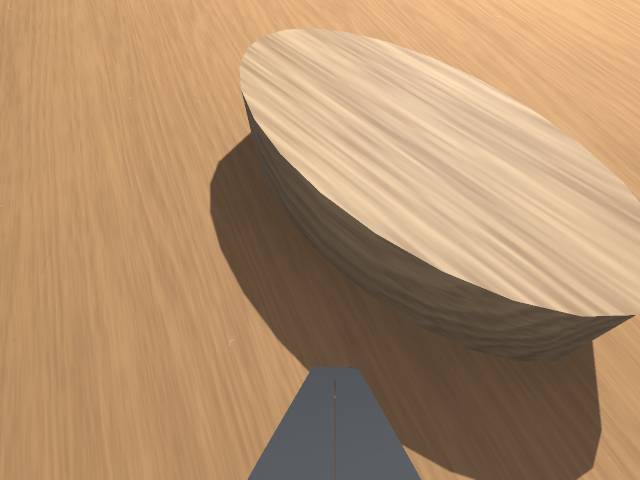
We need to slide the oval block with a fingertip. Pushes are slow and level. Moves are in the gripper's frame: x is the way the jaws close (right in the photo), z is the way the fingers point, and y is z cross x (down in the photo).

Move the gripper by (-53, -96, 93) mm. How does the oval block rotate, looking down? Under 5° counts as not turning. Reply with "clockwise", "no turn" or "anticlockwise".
no turn

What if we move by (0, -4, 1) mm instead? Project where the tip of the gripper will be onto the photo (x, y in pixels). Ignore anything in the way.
(335, 360)

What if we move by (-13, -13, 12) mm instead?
(298, 319)
